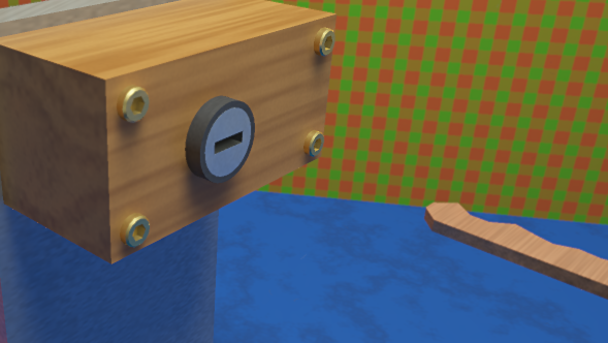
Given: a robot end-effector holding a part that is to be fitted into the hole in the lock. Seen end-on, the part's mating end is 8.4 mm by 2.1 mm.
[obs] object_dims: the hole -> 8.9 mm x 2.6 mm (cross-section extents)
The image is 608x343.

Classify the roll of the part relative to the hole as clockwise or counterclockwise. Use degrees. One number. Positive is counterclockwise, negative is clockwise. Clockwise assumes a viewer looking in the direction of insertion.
0
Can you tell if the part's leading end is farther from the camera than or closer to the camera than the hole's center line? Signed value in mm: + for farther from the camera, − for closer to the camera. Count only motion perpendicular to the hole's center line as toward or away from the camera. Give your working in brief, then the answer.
Tip at [428, 210], hole at [228, 142]
Gap along the axis ≈ 42.2 mm
Pushed straight in, it lands at [234, 142]
Its miss has a component of 5.2 px farther from the camera
Scale that way ≈ 2.83 px/mm
Offset = 5.2 / 2.83 = 1.8 mm
Answer: 1.8
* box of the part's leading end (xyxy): [423, 202, 433, 218]
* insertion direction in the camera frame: [-0.73, -0.31, 0.61]
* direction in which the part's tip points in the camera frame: [-0.70, -0.32, 0.64]
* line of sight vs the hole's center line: 55 degrees
